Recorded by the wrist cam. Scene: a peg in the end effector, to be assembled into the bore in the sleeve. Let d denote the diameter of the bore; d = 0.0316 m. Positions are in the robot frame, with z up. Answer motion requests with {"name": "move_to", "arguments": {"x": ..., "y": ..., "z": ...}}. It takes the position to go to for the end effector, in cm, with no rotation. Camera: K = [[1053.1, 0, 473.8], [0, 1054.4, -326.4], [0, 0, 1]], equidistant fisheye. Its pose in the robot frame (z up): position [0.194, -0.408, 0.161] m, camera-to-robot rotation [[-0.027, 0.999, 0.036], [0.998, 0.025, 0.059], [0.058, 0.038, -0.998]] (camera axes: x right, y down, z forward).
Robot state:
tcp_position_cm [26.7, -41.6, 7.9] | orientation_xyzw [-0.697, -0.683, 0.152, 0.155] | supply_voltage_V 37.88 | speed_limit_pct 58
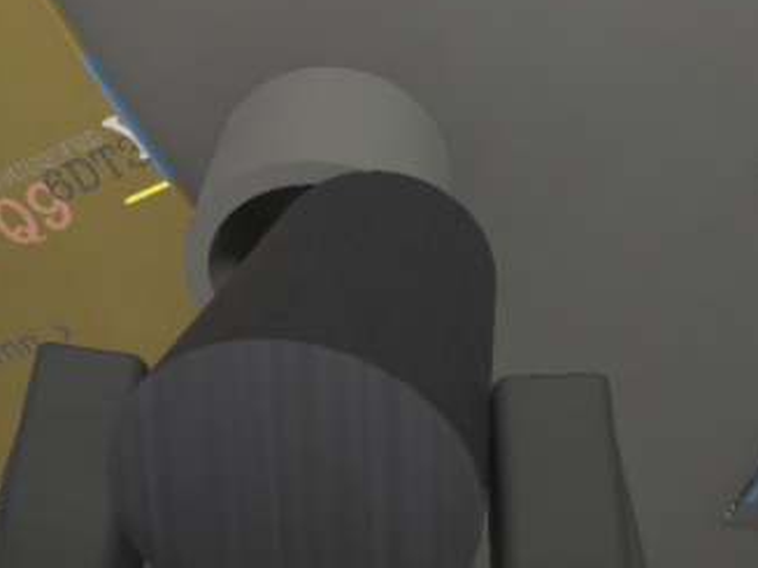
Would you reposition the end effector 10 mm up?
{"name": "move_to", "arguments": {"x": 26.7, "y": -41.6, "z": 8.9}}
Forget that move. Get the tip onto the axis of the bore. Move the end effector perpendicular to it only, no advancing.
{"name": "move_to", "arguments": {"x": 27.2, "y": -42.5, "z": 7.9}}
